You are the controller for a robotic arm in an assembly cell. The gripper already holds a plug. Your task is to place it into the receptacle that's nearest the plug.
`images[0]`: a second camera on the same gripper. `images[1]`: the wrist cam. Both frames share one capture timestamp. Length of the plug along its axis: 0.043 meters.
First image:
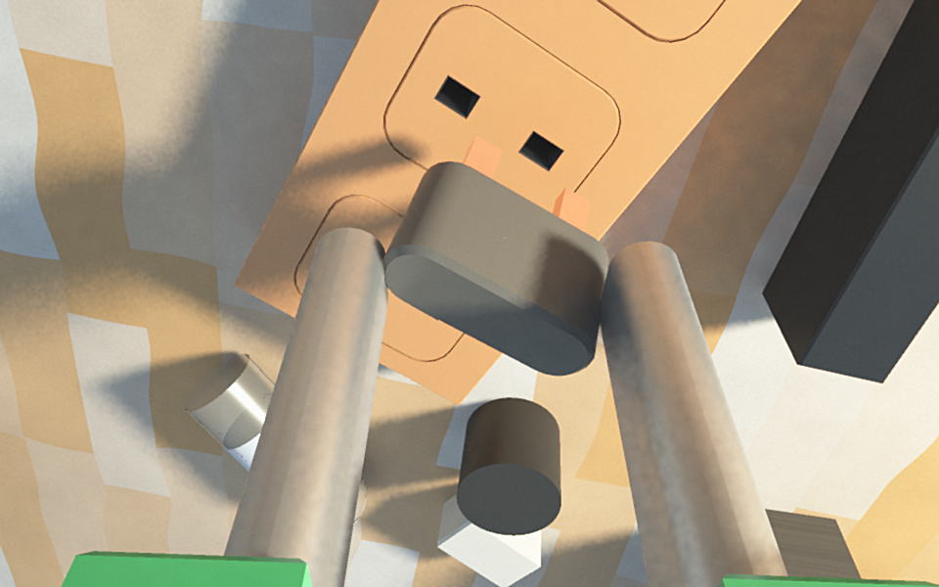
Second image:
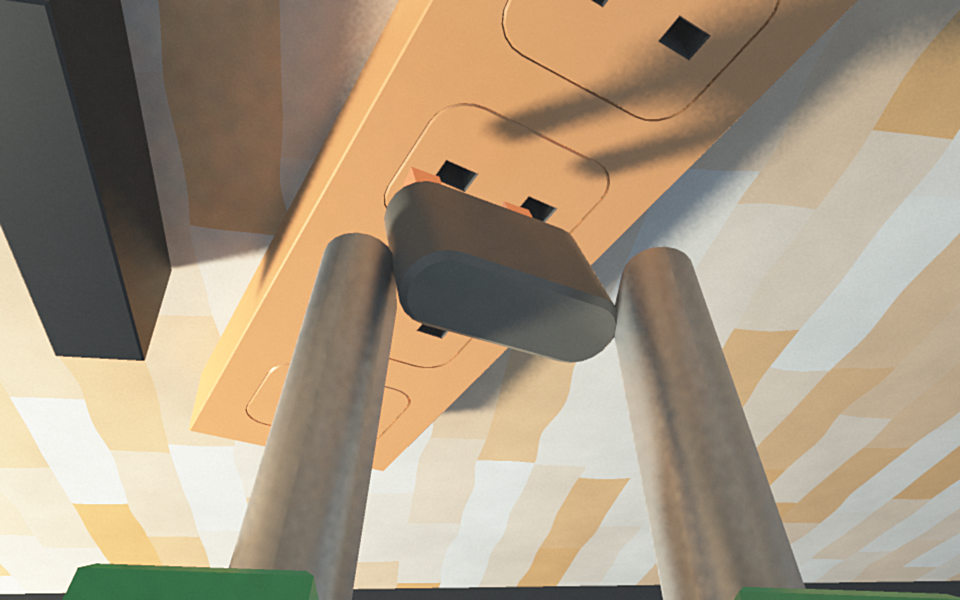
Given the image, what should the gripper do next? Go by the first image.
Swing the plug's back end 7° right and 14° towards the camera, pivoting on its tip. Turn it 3° clockwise, as seen from its back end. Shift the plug 7.7 mm left and 7.0 mm towards the camera. Then slide it straight in.
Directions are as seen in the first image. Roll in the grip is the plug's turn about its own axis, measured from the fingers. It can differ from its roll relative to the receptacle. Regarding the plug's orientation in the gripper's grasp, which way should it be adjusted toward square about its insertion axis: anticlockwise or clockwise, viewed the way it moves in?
Anticlockwise
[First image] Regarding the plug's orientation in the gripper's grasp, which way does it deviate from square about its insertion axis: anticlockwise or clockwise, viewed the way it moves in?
Clockwise
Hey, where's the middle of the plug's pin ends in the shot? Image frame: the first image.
(530, 174)
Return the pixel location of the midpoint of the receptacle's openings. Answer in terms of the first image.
(499, 124)
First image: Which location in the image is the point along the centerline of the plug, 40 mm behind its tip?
(490, 306)
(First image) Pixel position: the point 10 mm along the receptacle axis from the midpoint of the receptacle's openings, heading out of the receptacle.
(497, 140)
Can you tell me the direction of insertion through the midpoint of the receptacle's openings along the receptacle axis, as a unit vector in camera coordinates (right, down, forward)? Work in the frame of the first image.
[0.10, -0.53, 0.84]
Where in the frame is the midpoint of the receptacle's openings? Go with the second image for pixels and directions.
(497, 194)
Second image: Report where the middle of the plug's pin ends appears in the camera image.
(467, 196)
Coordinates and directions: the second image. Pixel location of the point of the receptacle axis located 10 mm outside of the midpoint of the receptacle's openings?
(500, 223)
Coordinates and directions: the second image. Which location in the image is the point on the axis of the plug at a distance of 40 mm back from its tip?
(512, 305)
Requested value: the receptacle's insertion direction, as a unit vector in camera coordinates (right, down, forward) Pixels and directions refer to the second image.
[-0.07, -0.76, 0.65]
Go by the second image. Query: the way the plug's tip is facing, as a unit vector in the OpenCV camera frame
[-0.20, -0.58, 0.79]
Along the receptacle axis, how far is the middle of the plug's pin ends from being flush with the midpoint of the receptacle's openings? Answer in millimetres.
9.0 mm
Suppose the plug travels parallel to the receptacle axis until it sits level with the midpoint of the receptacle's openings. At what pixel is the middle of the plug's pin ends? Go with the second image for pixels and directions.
(465, 169)
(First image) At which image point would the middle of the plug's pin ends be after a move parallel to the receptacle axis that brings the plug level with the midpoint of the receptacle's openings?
(530, 158)
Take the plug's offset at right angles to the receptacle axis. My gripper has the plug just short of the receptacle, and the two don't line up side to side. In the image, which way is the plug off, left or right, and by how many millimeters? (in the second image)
Left, 6.5 mm
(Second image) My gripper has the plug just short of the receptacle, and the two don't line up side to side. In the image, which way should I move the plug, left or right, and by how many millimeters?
Right, 6.5 mm
